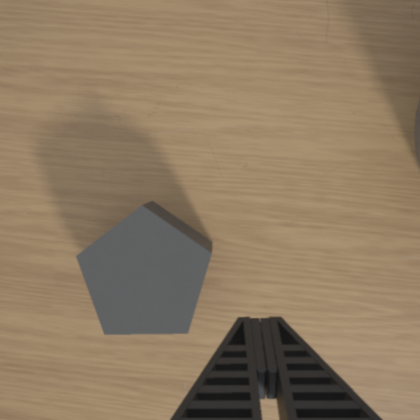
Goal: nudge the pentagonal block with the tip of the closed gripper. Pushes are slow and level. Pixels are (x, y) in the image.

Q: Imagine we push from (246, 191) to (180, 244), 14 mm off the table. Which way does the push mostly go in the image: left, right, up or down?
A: left

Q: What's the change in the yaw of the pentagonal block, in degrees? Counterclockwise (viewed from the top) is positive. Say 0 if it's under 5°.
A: 0
